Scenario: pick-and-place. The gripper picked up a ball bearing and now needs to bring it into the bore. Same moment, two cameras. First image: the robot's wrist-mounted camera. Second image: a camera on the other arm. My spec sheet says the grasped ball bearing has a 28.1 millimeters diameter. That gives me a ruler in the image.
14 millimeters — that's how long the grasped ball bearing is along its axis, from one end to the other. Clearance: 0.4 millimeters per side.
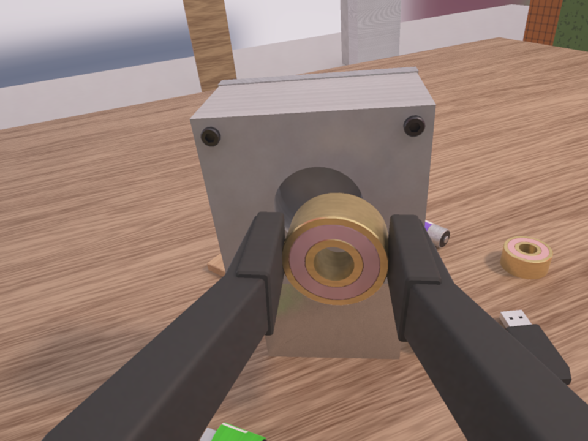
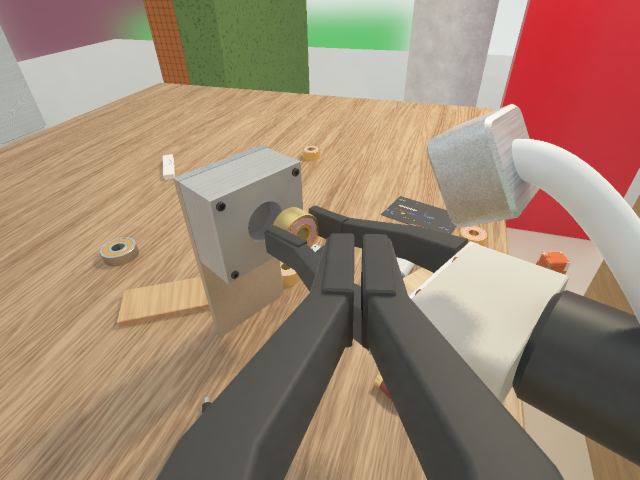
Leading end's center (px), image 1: [338, 236]
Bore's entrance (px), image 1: [318, 207]
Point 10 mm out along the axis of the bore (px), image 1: [316, 224]
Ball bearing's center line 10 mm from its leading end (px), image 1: [334, 256]
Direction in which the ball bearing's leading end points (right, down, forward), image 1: [0.17, -0.49, 0.85]
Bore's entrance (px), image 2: [265, 221]
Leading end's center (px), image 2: [289, 227]
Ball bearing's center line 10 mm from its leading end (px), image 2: [298, 233]
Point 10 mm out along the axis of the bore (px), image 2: [275, 227]
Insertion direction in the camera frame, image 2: [-0.71, -0.41, 0.57]
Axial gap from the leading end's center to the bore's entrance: 16.0 mm
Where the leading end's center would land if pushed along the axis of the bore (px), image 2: [273, 218]
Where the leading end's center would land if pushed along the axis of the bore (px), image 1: [338, 207]
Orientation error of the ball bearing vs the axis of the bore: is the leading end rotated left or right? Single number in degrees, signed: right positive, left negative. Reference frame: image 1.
4.2
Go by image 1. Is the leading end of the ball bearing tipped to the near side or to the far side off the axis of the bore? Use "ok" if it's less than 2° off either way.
Far side
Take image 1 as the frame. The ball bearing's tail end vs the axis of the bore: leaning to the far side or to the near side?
Near side
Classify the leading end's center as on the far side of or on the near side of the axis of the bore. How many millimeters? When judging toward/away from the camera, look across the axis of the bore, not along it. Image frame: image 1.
Near side, 0.3 mm
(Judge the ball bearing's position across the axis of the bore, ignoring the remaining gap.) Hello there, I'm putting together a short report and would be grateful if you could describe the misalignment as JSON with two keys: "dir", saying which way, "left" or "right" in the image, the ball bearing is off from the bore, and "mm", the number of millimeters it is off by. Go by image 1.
{"dir": "right", "mm": 6.4}
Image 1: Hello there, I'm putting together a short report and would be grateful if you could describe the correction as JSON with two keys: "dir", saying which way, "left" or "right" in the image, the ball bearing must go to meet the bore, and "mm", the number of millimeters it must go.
{"dir": "left", "mm": 6.4}
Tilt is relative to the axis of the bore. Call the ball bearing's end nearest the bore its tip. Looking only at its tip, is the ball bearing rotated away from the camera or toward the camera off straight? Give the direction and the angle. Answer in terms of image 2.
Away from the camera, 5.3°
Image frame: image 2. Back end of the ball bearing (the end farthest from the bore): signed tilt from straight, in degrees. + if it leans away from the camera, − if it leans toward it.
-5.3°
